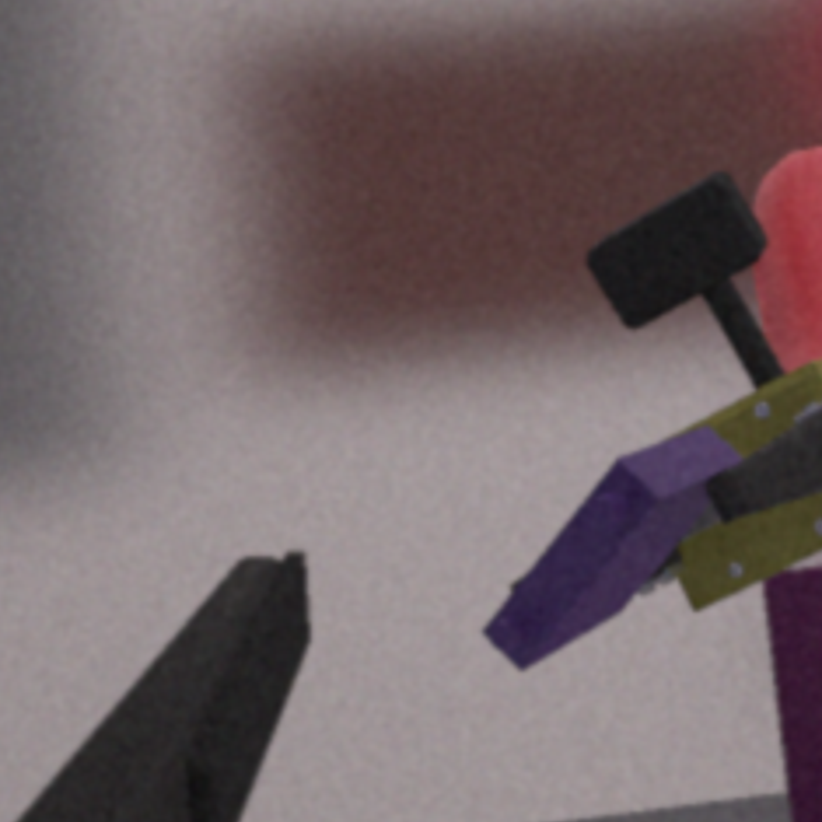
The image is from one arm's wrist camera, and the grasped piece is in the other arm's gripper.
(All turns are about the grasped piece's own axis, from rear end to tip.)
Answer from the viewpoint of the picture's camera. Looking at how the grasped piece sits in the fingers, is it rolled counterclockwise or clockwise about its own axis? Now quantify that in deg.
Counterclockwise, 22°
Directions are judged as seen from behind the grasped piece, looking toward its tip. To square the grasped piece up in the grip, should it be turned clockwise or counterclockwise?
Counterclockwise
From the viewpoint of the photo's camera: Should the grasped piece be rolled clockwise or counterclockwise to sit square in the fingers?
Clockwise
